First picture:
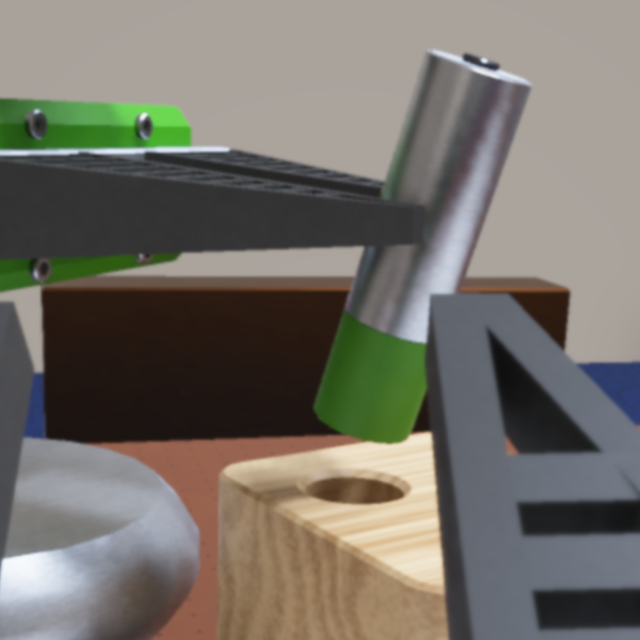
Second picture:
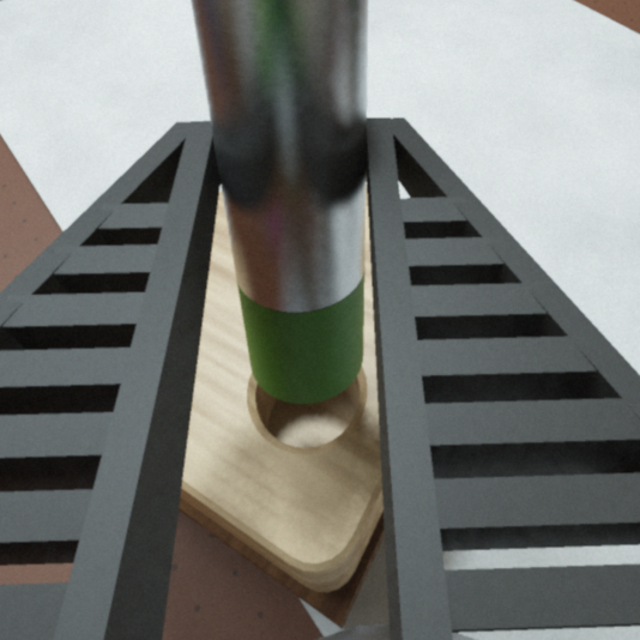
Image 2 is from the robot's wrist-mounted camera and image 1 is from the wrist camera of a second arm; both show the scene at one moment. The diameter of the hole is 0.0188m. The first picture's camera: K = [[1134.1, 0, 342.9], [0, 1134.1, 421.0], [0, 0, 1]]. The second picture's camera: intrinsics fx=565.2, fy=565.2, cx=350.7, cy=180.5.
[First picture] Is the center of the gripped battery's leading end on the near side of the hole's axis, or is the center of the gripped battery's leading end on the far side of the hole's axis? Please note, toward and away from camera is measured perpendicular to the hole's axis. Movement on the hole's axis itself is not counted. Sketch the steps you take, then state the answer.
The first picture: tip at (361, 422), hole at (354, 485)
The second picture: tip at (307, 355), hole at (307, 389)
Let g be the gap along the axis, d the offset away from the first picture's camera, and s the offset to the right in the first picture
s ≈ 0.8 mm
In the first picture it looks 11.6 mm out along the axis: 0.95 g + 0.31 d = 11.6
In the second picture it looks 0.9 mm across the axis (right is positive): -0.98 d - 0.2 s = 0.9
Solving: g = 12.6 mm, d = -1.1 mm
So: near side

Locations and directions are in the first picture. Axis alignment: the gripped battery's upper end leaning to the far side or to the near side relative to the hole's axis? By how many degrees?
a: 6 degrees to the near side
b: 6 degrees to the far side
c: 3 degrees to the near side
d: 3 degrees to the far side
a
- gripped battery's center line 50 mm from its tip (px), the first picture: (449, 156)
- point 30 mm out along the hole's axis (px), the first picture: (361, 326)
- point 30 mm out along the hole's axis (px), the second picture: (294, 312)
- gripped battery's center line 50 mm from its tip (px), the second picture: (285, 65)
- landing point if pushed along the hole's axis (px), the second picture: (311, 382)
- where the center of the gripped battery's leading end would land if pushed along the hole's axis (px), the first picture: (358, 487)

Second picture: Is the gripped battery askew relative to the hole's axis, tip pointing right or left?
left

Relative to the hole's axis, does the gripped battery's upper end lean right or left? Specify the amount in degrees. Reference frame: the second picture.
right, 3 degrees

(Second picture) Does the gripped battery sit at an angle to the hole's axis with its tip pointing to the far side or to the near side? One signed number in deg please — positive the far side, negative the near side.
-16
